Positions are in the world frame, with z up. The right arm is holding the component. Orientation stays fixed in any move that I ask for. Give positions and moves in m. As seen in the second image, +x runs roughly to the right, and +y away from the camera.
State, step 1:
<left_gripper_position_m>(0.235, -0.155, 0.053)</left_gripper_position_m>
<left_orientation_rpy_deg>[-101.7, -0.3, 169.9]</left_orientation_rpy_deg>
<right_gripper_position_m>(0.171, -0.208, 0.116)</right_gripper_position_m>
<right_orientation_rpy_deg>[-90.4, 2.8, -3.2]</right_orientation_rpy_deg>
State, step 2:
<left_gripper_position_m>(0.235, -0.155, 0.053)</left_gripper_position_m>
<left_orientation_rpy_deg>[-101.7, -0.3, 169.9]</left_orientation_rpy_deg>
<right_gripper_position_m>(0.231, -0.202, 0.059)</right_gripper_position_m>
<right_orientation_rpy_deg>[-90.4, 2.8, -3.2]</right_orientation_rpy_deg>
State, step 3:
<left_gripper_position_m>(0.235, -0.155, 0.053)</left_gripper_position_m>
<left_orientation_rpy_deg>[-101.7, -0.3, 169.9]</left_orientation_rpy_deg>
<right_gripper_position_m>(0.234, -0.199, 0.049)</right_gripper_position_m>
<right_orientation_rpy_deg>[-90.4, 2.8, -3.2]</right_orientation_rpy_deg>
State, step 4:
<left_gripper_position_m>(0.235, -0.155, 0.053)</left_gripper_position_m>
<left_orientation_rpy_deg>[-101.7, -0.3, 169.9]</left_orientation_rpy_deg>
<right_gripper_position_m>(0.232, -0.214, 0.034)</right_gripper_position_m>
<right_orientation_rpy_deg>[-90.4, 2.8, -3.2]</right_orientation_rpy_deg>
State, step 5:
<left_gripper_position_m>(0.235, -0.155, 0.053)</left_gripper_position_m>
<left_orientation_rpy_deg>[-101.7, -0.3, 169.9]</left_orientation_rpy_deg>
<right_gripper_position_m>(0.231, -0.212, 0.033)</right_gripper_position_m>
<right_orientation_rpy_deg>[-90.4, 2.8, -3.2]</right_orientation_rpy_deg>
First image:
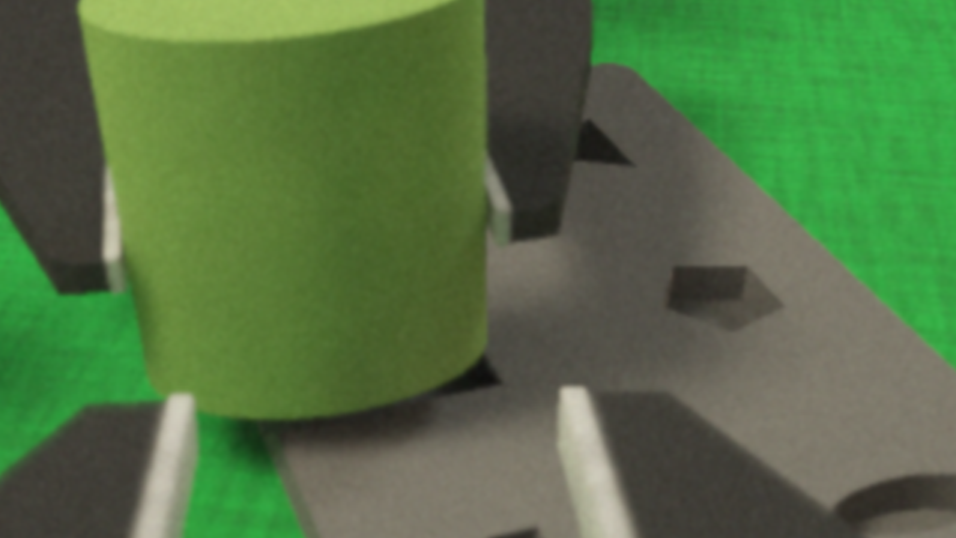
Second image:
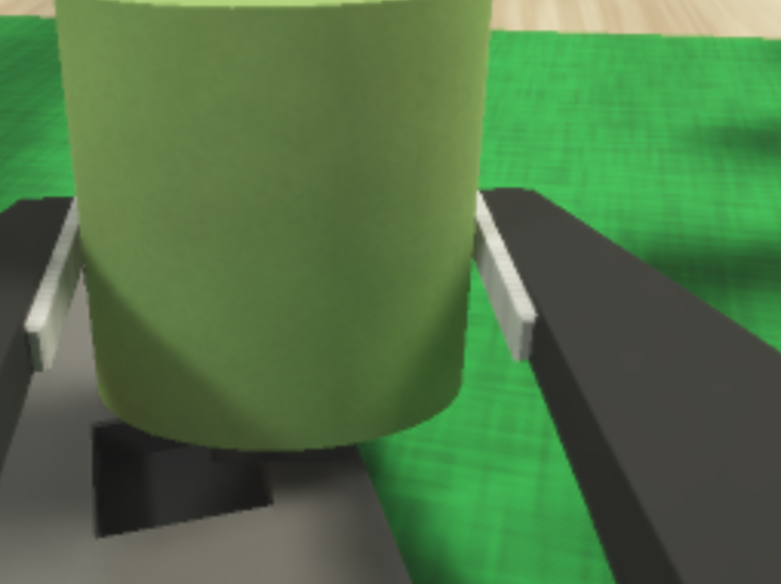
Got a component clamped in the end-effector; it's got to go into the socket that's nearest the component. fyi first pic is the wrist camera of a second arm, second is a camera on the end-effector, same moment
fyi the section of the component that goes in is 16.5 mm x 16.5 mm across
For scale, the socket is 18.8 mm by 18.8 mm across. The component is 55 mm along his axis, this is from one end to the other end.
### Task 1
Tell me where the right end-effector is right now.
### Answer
(0.231, -0.212, 0.033)
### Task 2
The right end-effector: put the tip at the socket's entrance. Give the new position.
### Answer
(0.218, -0.217, 0.032)
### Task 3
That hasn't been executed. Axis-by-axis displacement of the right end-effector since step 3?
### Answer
(-0.003, -0.013, -0.016)
